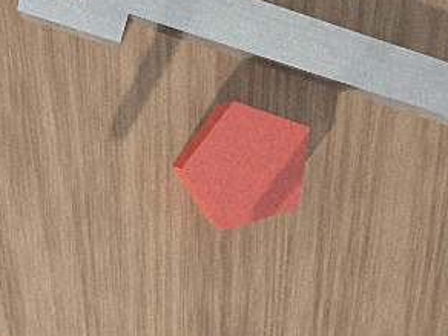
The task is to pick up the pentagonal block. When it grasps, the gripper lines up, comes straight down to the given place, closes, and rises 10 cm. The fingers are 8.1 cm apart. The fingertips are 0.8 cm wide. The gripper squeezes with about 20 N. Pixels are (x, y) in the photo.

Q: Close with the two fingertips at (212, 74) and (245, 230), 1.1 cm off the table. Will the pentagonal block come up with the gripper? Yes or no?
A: Yes
